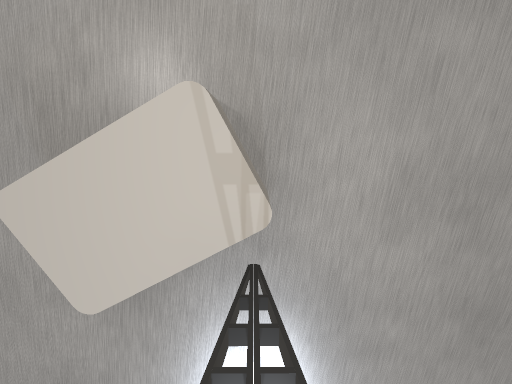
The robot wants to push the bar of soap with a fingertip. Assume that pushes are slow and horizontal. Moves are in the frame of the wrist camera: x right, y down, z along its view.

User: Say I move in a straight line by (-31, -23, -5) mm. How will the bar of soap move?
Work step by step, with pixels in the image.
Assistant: The push goes from (253, 268) to (185, 222).
In the image, it goes mostly left.
The center of mass is at (149, 201).
The push's line passes through the center of mass.
Pushing left, through the center of mass, slides it with almost no turn.
Answer: It slides along with almost no turn.
